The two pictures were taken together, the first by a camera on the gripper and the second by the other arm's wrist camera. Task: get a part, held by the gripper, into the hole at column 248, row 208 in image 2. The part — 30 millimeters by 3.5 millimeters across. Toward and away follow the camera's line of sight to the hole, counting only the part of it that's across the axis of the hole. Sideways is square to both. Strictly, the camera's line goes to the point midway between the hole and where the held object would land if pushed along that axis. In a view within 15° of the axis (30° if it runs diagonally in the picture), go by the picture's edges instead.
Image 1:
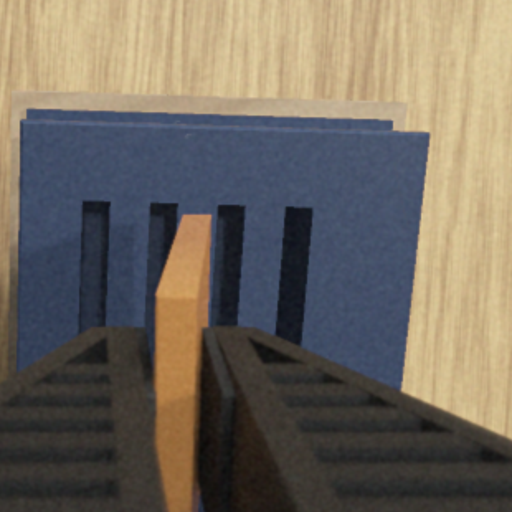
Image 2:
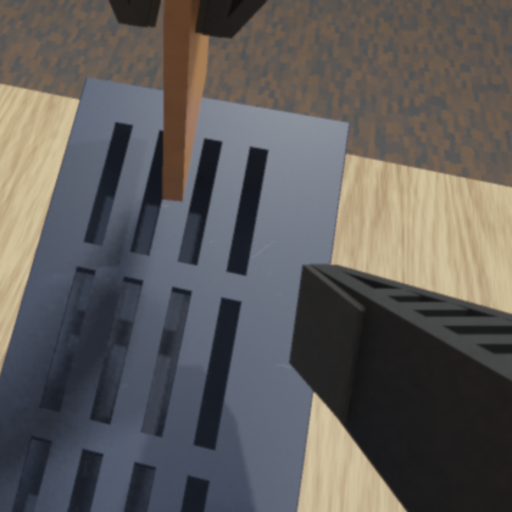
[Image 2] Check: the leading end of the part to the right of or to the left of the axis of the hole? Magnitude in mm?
15.7 mm left

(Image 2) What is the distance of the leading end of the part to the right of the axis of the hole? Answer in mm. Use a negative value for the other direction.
-15.7

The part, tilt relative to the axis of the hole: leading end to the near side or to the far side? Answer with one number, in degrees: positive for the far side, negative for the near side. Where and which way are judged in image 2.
0

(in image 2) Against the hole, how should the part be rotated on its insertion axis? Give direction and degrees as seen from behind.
Clockwise 2°

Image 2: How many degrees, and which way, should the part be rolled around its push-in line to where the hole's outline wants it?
2° clockwise.

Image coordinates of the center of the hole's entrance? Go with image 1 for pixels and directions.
(290, 312)

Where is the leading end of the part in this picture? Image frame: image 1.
(194, 330)

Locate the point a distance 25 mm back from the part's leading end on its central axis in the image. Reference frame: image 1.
(186, 378)

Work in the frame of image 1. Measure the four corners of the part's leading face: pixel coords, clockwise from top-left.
(183, 214), (211, 214), (204, 440), (177, 439)

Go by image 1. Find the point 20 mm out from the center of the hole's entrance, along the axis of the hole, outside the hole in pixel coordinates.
(315, 347)

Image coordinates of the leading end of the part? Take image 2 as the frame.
(185, 134)

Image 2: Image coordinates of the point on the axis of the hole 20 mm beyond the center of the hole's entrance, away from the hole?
(272, 150)

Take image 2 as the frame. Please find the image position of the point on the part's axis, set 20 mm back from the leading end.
(188, 57)

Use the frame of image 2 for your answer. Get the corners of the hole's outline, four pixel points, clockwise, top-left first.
(249, 146), (268, 149), (246, 276), (225, 271)

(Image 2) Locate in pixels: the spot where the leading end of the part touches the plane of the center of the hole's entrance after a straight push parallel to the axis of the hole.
(172, 188)

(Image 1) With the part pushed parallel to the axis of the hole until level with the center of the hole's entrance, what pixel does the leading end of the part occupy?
(183, 299)
